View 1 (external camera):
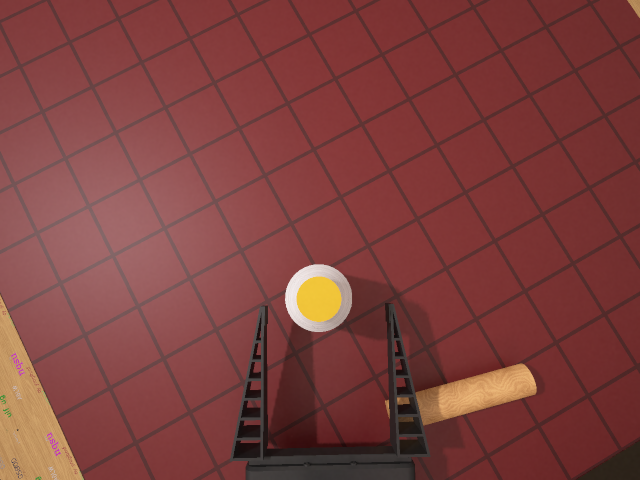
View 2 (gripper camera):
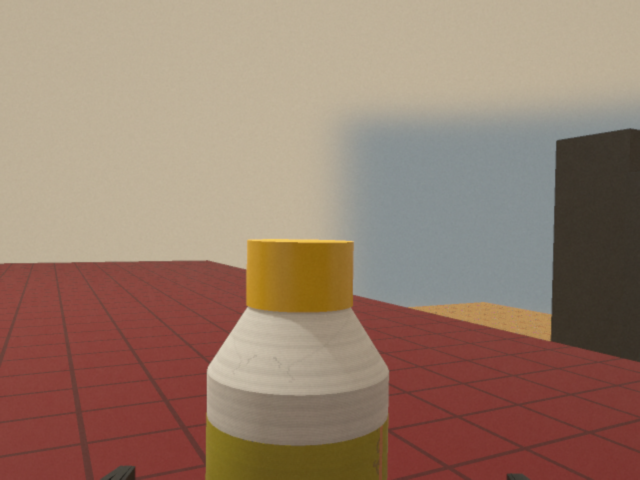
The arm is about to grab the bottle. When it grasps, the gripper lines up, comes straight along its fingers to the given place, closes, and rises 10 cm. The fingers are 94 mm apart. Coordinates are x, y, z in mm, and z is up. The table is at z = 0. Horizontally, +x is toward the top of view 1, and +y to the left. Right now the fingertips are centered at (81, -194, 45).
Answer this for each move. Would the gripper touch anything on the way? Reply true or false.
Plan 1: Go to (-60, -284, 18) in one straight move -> true
